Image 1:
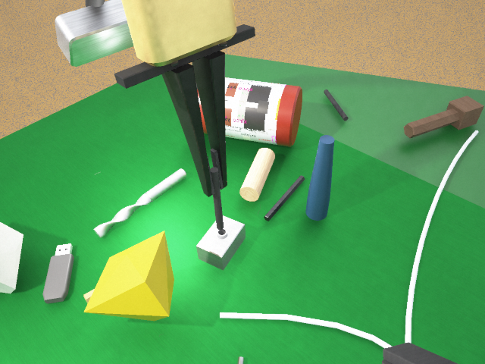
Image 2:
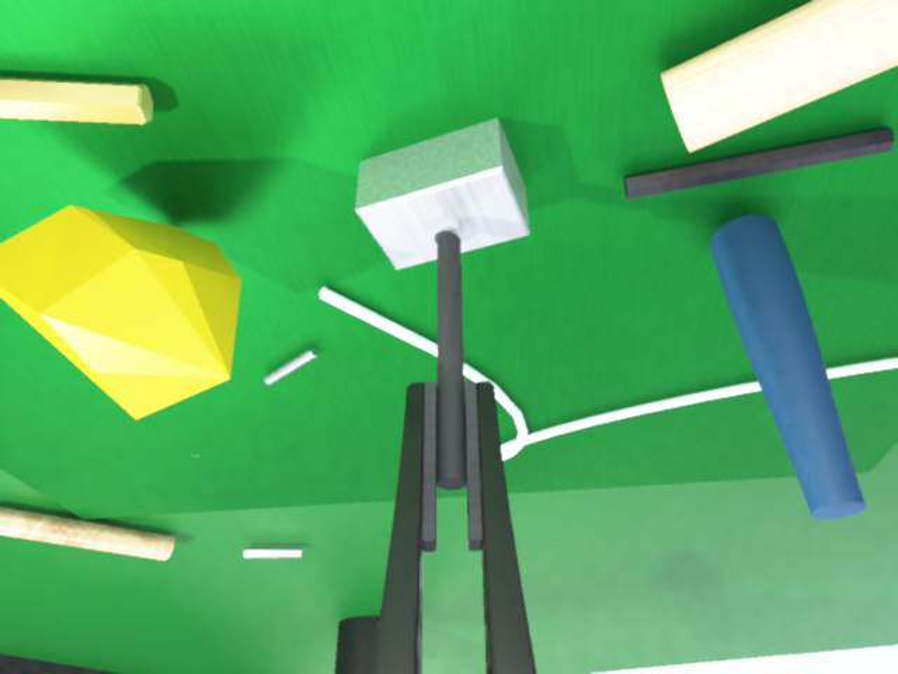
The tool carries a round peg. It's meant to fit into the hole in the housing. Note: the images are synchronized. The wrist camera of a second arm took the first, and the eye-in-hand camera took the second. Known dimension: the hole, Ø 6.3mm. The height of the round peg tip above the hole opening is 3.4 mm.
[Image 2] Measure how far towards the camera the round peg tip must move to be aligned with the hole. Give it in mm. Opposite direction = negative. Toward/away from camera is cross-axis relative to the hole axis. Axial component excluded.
-2.7

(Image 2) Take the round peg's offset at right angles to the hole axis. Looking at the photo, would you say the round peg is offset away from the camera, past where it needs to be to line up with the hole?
No

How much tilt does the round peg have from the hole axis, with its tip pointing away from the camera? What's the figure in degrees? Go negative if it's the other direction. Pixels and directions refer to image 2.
0
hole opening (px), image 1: (222, 232)
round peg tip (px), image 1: (220, 227)
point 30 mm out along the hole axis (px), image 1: (219, 207)
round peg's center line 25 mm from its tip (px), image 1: (218, 206)
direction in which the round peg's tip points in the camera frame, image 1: [0.03, 0.72, 0.69]
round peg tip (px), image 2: (448, 241)
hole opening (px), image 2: (446, 238)
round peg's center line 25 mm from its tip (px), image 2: (449, 323)
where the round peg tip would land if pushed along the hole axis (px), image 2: (448, 231)
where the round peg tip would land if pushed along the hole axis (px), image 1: (220, 229)
